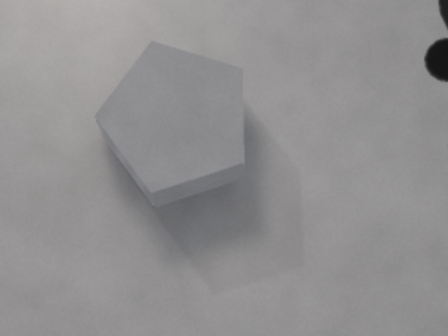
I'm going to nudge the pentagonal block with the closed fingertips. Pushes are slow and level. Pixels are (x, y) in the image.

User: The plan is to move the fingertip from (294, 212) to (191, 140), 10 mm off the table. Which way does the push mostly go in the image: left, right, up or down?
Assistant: left

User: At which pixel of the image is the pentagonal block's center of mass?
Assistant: (177, 126)

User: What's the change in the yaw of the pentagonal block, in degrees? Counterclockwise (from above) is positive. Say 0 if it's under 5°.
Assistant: 0
